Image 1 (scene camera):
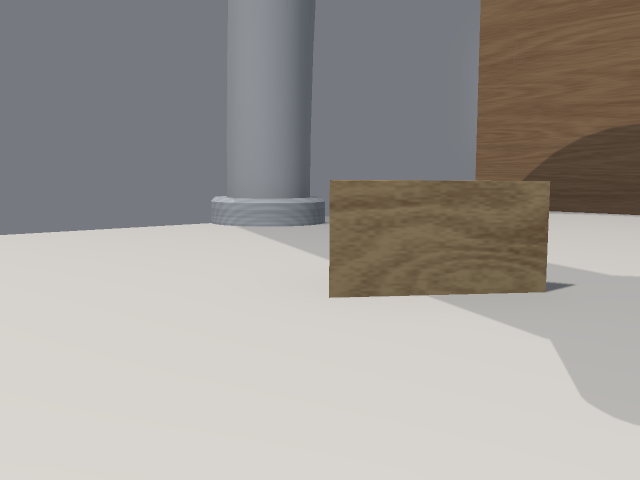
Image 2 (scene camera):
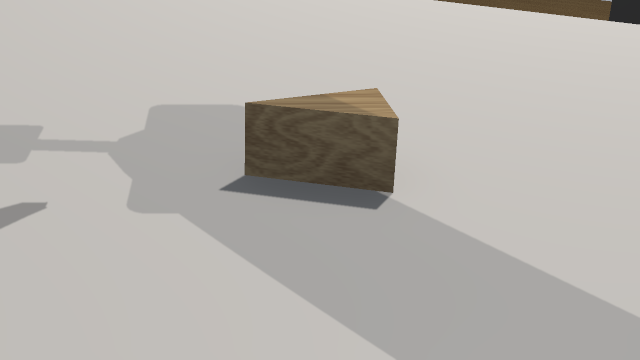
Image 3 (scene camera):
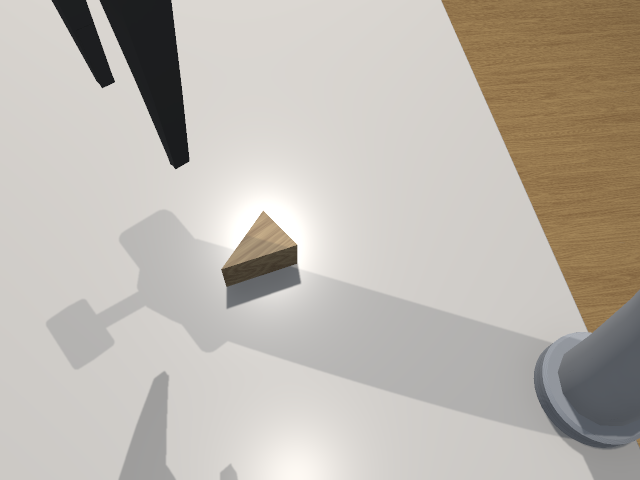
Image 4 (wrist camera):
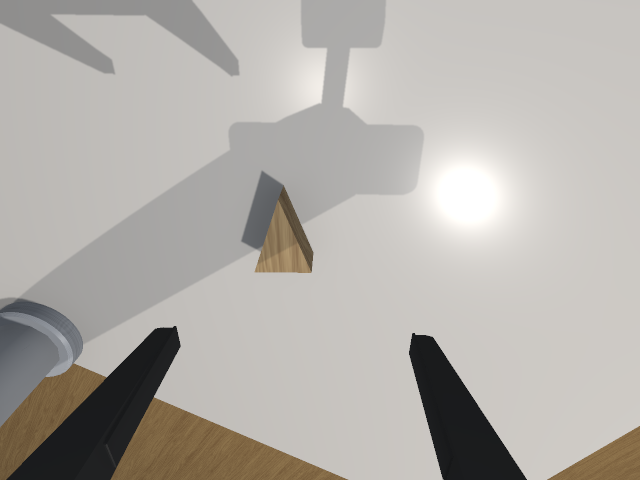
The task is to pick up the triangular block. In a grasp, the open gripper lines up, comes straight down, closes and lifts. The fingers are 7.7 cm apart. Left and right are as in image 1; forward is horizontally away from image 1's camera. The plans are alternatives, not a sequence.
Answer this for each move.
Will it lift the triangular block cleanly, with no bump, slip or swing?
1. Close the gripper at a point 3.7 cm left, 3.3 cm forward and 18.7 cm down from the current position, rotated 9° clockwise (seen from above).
Yes
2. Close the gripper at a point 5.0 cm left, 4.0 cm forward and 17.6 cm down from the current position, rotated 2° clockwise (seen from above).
Yes
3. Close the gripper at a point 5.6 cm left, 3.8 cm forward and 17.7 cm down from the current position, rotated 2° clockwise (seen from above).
Yes
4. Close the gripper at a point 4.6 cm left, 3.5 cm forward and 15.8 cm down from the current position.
No
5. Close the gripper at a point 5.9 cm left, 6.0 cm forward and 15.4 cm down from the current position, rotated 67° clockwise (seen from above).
No
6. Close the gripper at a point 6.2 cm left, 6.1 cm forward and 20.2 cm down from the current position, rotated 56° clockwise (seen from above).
No
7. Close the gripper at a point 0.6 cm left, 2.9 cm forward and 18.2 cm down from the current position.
Yes
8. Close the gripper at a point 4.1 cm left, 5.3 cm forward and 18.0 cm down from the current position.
Yes
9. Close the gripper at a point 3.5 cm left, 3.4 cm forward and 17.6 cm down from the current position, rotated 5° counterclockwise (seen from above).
Yes
